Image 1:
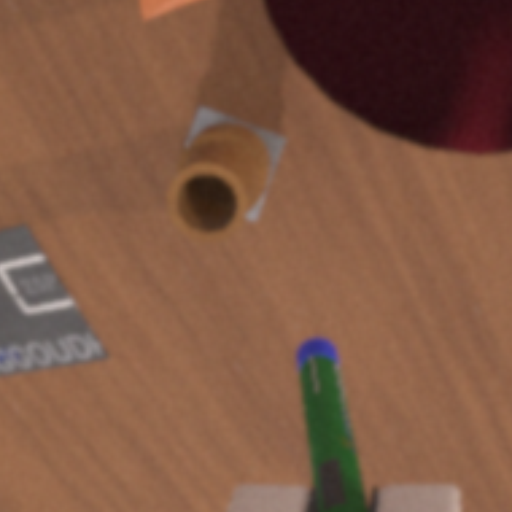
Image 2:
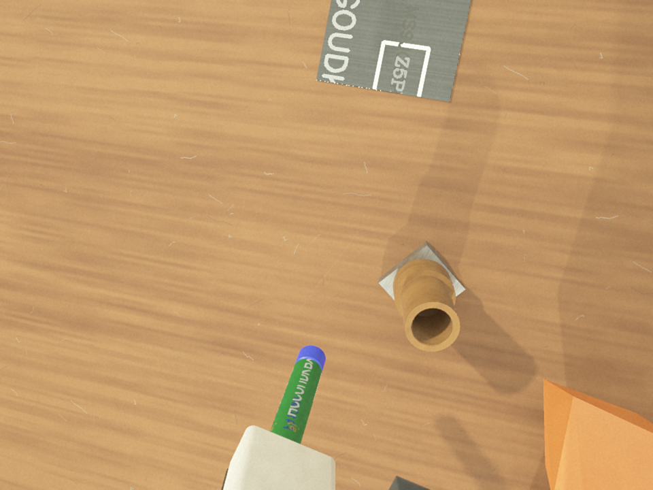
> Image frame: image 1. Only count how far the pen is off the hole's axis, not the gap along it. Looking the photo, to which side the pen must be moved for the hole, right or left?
Left
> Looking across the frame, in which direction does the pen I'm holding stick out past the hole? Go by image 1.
To the right.
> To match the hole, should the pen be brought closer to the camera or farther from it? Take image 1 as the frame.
Closer
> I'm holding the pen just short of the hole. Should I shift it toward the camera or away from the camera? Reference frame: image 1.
I should shift it toward the camera.
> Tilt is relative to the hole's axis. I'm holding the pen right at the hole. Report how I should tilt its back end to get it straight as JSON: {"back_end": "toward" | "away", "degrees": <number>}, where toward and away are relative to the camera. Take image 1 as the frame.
{"back_end": "toward", "degrees": 2}
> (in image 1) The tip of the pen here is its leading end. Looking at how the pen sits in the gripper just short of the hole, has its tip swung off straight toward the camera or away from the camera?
Its tip has swung 2° toward the camera.
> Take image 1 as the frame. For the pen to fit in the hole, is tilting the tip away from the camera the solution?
Yes
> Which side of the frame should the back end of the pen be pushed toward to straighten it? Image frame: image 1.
Left
